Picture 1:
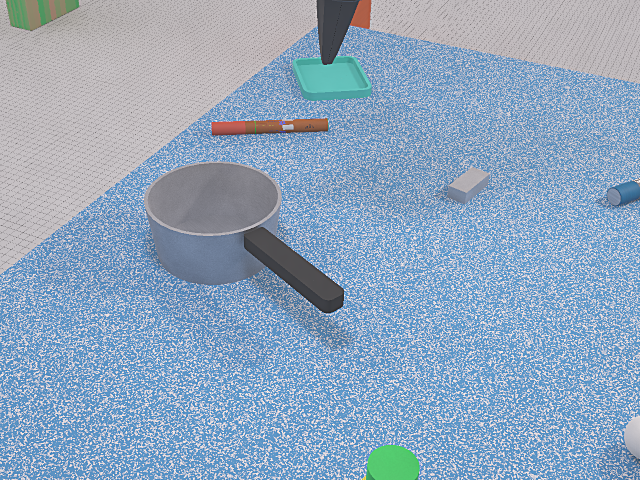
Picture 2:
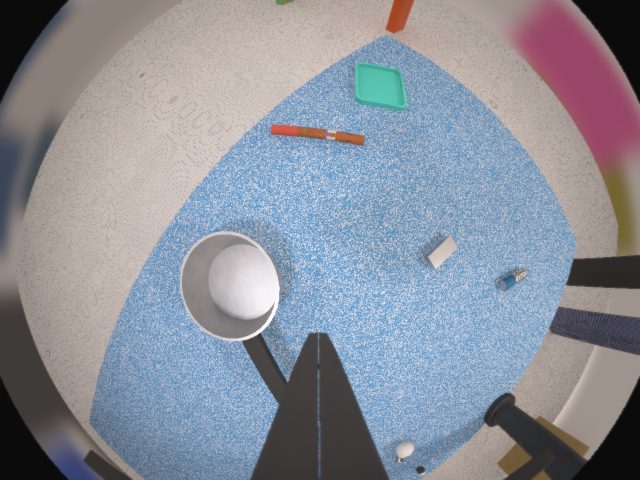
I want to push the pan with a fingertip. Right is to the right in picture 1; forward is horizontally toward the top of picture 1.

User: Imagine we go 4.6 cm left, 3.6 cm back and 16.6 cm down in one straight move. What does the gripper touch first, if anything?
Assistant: The pan
